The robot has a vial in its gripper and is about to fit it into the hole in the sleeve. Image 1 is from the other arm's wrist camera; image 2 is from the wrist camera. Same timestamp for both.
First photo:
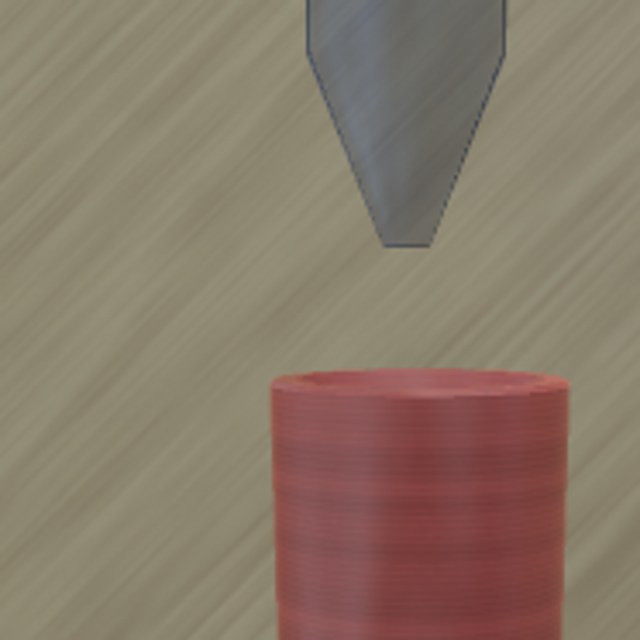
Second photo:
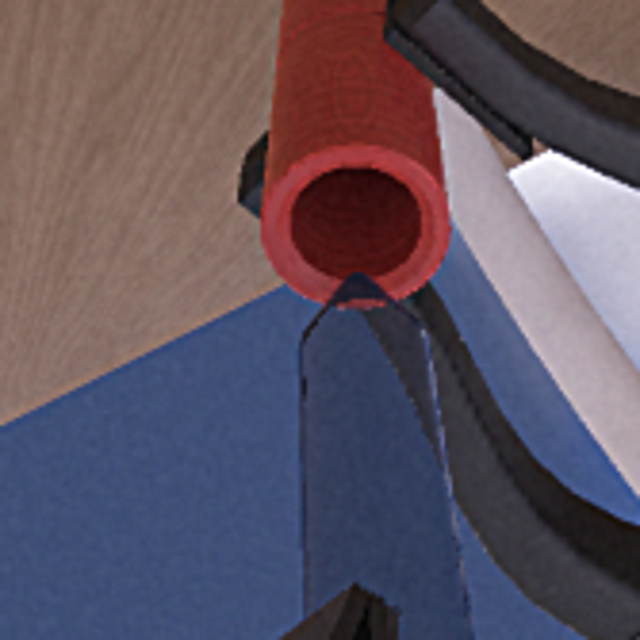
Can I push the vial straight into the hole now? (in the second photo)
Not yet. Tilt the vial's rear end 2° left, pivoting on its tip. Shift the vial 1.4 mm closer to the camera. Then slide it straight in.
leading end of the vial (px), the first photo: (406, 246)
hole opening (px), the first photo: (419, 378)
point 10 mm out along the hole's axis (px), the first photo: (419, 238)
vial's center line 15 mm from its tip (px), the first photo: (406, 18)
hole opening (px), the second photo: (355, 231)
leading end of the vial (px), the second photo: (357, 284)
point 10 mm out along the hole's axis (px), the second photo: (356, 276)
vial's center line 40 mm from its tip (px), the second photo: (380, 541)
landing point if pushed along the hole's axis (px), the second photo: (357, 241)
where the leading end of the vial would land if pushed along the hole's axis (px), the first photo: (406, 379)
